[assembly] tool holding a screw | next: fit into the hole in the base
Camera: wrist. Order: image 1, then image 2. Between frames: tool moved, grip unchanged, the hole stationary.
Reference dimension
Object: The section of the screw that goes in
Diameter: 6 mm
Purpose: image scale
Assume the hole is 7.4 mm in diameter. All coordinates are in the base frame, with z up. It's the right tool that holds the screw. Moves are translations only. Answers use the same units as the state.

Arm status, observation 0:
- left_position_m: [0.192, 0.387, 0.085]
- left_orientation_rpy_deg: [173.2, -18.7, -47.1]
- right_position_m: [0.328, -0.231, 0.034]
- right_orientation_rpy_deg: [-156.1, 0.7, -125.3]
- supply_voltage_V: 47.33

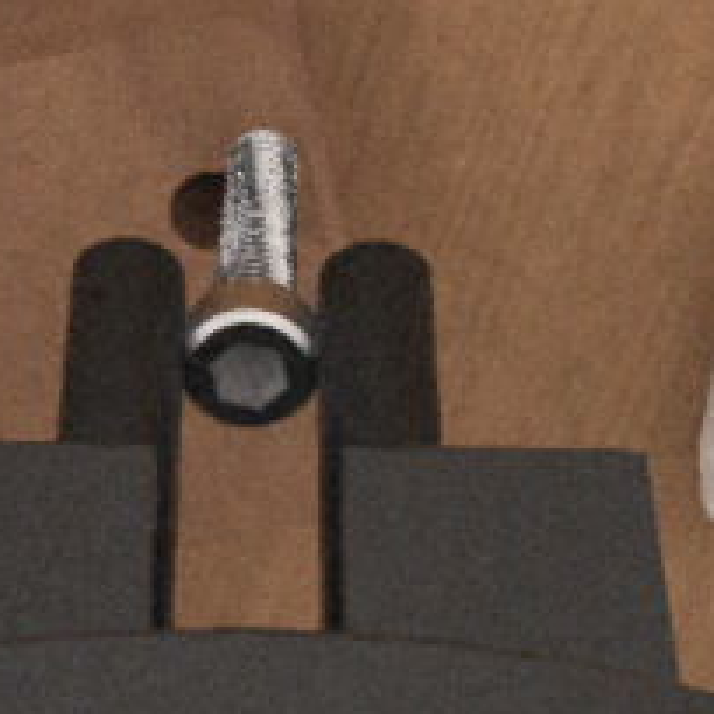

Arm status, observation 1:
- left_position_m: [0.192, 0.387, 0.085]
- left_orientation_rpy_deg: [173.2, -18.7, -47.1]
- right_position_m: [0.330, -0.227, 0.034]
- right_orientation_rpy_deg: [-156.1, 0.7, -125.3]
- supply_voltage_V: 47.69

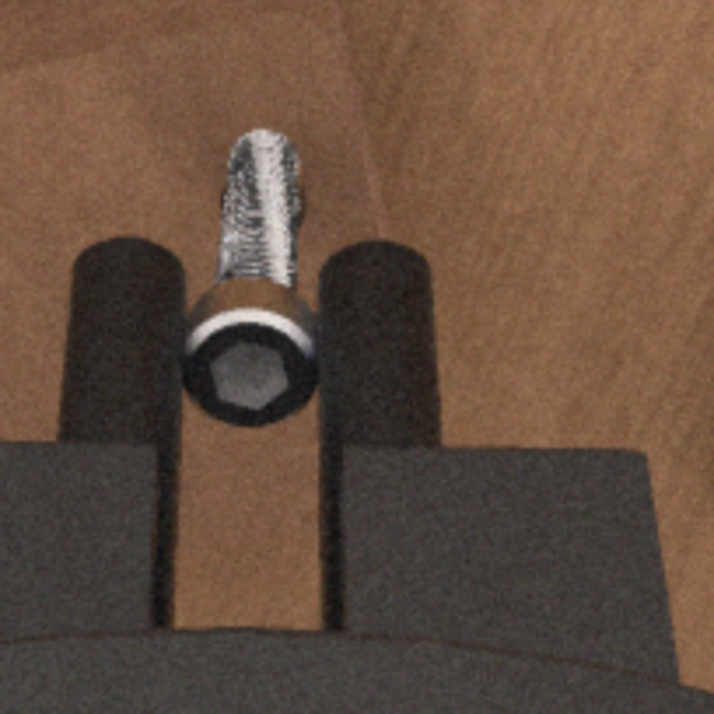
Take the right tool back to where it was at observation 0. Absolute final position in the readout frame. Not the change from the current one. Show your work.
Now at [0.330, -0.227, 0.034]
Move by [-0.002, -0.004, 0.000]
x: 0.330 - 0.002 = 0.328
y: -0.227 - 0.004 = -0.231
z: 0.034 + 0.000 = 0.034
Final answer: [0.328, -0.231, 0.034]
